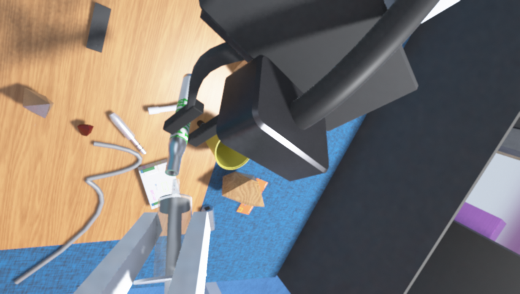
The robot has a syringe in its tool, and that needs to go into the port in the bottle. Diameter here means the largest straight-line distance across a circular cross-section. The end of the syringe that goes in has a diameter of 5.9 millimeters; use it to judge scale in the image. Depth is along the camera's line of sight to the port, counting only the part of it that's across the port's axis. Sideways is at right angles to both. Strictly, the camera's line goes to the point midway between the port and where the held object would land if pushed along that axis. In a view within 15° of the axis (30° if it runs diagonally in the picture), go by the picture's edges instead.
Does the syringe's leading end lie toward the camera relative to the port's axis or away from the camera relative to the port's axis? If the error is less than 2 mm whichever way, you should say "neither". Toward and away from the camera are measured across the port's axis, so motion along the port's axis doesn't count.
Away

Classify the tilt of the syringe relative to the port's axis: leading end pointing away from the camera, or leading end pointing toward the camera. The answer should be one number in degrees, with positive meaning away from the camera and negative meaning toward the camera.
-4

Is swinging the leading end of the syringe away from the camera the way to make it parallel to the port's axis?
Yes

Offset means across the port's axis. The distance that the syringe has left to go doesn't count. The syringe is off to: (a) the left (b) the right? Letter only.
b

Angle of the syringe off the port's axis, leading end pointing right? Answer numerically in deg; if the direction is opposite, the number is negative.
-8

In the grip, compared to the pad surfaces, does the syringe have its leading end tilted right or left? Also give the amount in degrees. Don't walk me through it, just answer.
Left, 8°
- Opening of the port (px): [171, 173]
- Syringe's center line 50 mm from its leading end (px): [173, 251]
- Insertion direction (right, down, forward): [-0.04, -0.81, 0.58]
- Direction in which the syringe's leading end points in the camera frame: [-0.14, -0.87, 0.48]
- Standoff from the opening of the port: 3 mm
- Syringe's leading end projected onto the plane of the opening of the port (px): [176, 176]
